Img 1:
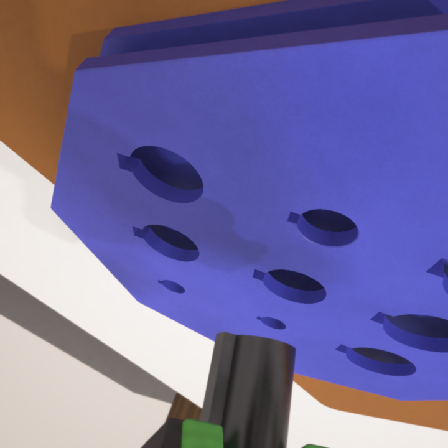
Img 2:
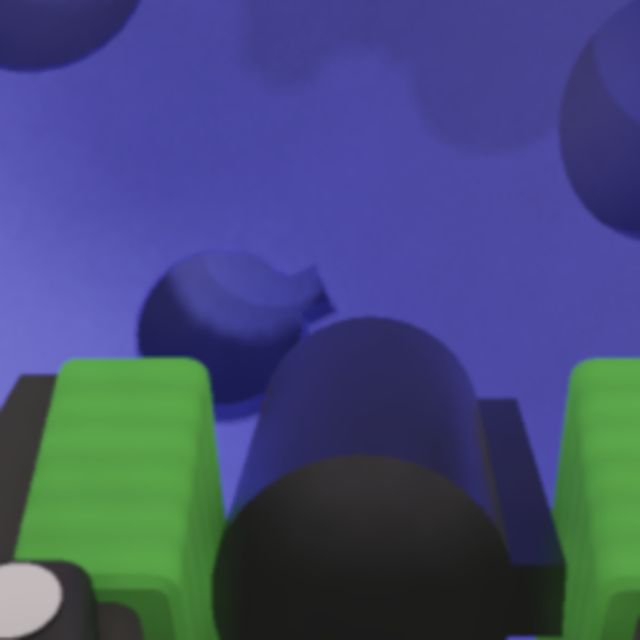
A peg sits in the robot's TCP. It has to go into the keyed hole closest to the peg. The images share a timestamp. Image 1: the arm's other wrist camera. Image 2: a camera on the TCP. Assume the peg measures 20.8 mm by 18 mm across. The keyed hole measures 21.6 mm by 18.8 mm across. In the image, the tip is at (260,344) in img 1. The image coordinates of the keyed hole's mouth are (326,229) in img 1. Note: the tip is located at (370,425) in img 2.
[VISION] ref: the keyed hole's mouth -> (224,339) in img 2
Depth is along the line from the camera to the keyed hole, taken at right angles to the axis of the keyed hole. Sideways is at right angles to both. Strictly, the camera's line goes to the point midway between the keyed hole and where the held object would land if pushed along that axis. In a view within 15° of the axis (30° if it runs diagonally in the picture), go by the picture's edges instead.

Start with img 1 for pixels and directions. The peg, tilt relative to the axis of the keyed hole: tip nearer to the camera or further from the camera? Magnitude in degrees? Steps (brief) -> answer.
If it were straight, the peg would be seen about 72° from end-on
It's seen about 79° from end-on
Its back end leans 79 - 72 = 7° further from the camera, so its tip points nearer to the camera
Final answer: 7 degrees nearer
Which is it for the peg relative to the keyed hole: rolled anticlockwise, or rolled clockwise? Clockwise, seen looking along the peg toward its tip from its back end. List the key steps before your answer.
Across its tip, its midline runs from (225,333) to (294,354)
Matched to the keyed hole, that would run from (221,336) to (300,352)
So it's rolled about 24° clockwise
Final answer: clockwise
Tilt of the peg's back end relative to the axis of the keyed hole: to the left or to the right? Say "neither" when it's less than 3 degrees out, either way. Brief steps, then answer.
Tip at (260,344)
20 mm back along its center line: (249,430)
If it were straight, that would be at (236,426)
The difference has a component of 13.2 px to the right
At about 4.39 px/mm, that's 13.2 / 4.39 = 3.0 mm
Its back end leans asin(3.0 / 20) = 9° that way, so its tip points to the left
Final answer: right
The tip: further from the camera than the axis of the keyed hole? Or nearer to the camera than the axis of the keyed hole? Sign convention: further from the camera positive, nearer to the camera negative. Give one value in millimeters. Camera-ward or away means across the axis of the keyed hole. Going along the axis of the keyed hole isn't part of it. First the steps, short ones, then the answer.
Img 1: tip at (260,344), keyed hole at (326,229)
Img 2: tip at (370,425), keyed hole at (224,339)
Let g be the gap along the axis, d the offset away from img 1's camera, and s the offset to the right in img 1
s ≈ -9.2 mm
In img 1 it looks 32.5 mm out along the axis: 0.81 g + 0.59 d + 0.03 s = 32.5
In img 2 it looks 10.1 mm out along the axis: 0.27 g - 0.93 d + 0.25 s = 10.1
Solving: g = 41.4 mm, d = -1.3 mm
Final answer: -1.3
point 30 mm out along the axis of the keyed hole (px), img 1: (305,316)
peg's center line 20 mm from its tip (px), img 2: (366,510)
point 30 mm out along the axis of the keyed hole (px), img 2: (253,427)
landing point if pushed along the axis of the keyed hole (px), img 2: (302,304)
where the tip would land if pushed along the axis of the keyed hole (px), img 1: (298,219)
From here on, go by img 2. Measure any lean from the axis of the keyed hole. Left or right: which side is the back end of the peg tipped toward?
Left
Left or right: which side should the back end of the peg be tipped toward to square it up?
Right
